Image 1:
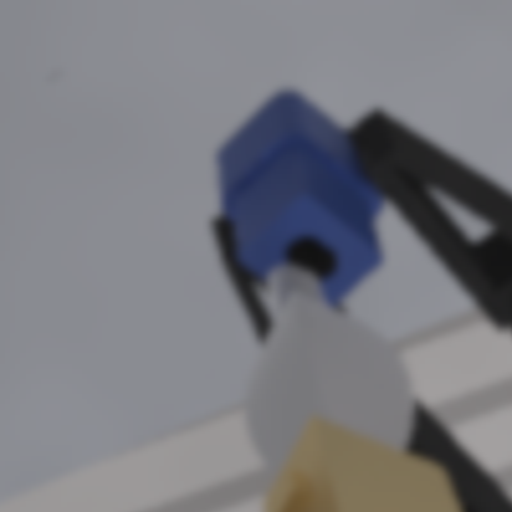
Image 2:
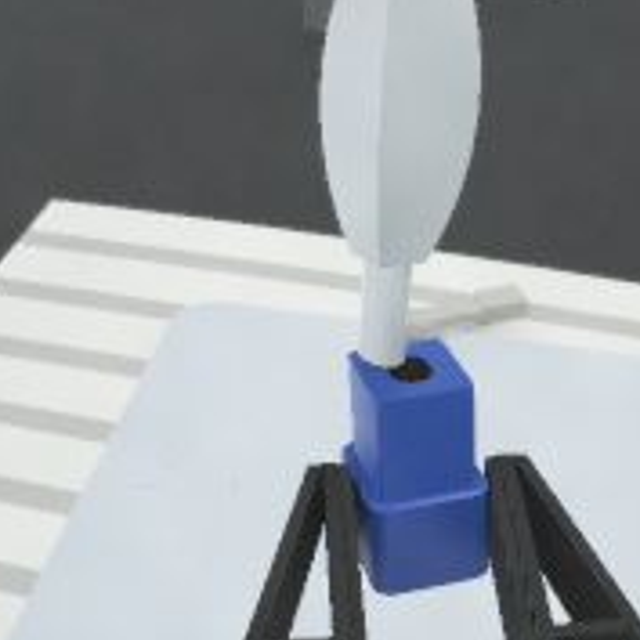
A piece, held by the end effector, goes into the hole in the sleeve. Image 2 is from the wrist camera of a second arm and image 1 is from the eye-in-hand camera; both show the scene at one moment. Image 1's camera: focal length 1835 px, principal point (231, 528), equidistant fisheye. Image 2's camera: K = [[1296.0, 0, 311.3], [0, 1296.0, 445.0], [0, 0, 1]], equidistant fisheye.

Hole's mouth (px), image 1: (311, 258)
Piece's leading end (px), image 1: (293, 284)
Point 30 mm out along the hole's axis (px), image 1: (338, 417)
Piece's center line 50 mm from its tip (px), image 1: (359, 506)
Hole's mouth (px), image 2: (409, 368)
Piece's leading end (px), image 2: (381, 357)
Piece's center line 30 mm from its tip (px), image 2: (399, 77)
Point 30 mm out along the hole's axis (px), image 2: (396, 98)
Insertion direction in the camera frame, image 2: [0.07, 0.86, 0.50]
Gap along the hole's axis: 1.8 mm
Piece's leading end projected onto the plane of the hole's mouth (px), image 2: (382, 372)
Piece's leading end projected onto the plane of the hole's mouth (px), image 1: (291, 275)
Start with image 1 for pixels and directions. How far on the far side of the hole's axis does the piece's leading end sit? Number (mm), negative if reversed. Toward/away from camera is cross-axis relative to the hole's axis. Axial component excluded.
1.8
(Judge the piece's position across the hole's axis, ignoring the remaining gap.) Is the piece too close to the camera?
No.
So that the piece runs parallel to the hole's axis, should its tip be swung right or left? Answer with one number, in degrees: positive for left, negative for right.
-3
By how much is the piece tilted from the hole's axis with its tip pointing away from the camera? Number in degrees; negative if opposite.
9
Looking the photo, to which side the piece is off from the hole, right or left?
Left
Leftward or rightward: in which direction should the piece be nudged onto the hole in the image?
Rightward
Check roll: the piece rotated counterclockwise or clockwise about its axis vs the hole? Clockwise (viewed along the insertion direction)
Counterclockwise
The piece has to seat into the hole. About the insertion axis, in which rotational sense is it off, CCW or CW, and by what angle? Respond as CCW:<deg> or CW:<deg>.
CCW:16
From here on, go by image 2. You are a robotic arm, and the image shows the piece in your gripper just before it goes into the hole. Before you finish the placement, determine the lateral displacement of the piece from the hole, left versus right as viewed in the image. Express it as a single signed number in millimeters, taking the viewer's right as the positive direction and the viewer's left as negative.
-3.0 mm
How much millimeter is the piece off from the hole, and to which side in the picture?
3.0 mm to the left
